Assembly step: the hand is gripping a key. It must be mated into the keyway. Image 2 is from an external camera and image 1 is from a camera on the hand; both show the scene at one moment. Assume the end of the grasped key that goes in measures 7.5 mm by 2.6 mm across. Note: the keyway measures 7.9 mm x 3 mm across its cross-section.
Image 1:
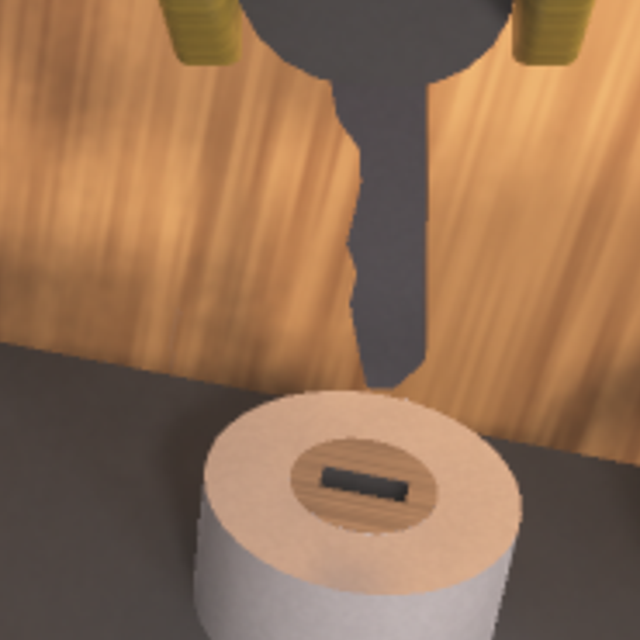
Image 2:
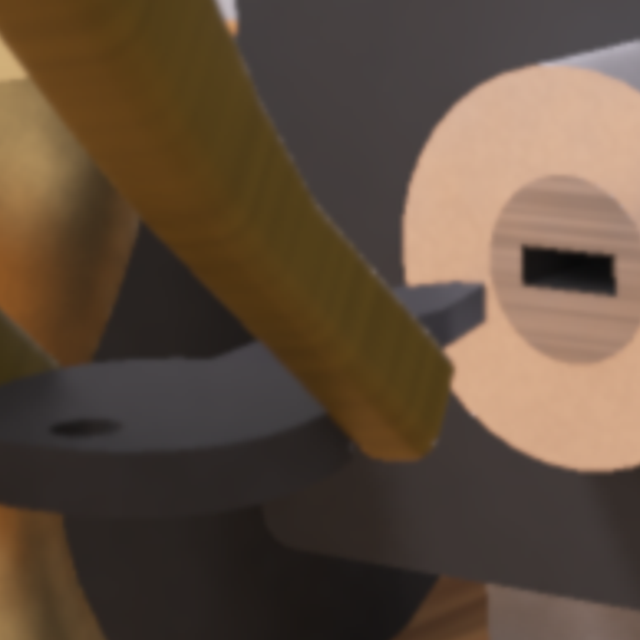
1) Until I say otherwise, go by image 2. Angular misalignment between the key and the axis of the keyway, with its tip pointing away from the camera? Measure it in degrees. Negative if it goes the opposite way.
8
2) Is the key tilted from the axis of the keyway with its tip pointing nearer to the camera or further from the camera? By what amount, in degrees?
further, 8°
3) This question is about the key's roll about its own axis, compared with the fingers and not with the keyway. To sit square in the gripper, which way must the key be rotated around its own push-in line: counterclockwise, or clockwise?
It must be rotated counterclockwise, by 8 degrees.
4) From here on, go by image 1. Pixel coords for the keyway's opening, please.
x=364, y=484
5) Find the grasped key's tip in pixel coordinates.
x=381, y=380
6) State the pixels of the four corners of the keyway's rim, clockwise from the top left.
x=323, y=466, x=409, y=482, x=405, y=503, x=318, y=486
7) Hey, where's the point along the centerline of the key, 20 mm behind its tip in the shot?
x=379, y=172
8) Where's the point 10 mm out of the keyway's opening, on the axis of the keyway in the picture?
x=379, y=394
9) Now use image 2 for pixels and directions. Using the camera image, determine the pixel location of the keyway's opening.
x=568, y=270
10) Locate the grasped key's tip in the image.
x=471, y=300
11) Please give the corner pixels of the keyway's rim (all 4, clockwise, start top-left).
x=521, y=244, x=615, y=254, x=617, y=297, x=522, y=286
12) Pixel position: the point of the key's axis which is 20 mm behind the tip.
x=320, y=363
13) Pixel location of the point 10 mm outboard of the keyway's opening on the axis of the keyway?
x=485, y=298
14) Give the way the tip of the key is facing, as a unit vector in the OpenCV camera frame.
[0.42, -0.19, 0.89]
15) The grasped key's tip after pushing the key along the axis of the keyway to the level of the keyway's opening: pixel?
x=568, y=267
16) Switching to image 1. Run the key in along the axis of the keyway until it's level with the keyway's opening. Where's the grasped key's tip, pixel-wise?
x=364, y=485
